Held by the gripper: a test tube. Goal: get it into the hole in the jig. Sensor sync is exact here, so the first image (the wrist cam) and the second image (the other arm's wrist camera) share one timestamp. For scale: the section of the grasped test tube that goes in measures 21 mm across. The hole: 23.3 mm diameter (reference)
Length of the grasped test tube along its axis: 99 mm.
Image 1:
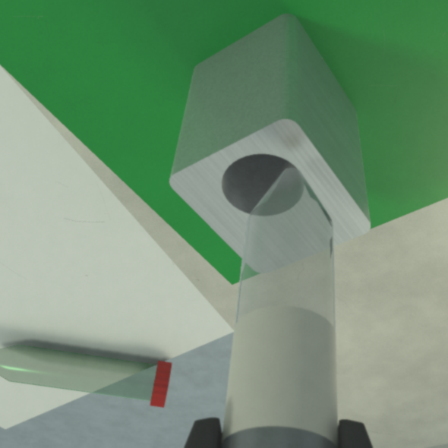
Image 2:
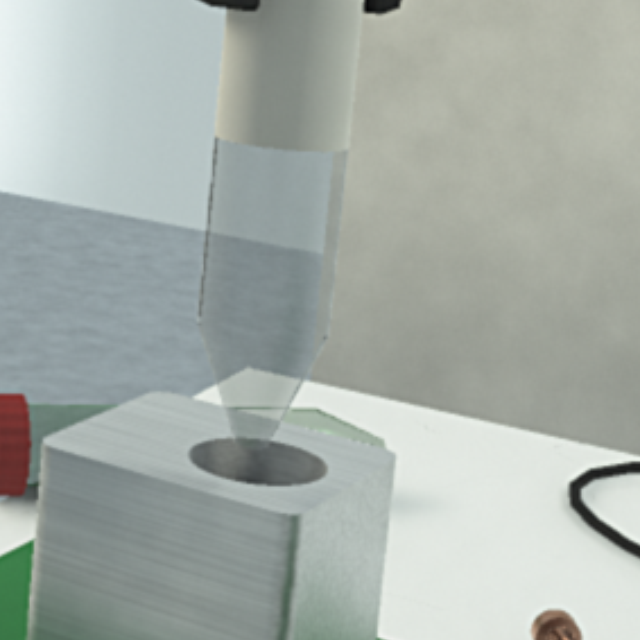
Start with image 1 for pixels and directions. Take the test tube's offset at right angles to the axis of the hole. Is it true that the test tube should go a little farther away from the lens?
Yes
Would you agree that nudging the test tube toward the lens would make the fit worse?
Yes
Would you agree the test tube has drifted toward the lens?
Yes
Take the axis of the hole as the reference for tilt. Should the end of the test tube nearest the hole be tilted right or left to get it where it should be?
left
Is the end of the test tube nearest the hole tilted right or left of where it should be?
right
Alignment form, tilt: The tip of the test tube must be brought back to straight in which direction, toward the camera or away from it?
The tip must be brought back 2.5° away from the camera.
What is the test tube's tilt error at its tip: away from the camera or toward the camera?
The tip is off by 2.5° toward the camera.
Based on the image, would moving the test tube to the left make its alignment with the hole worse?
No
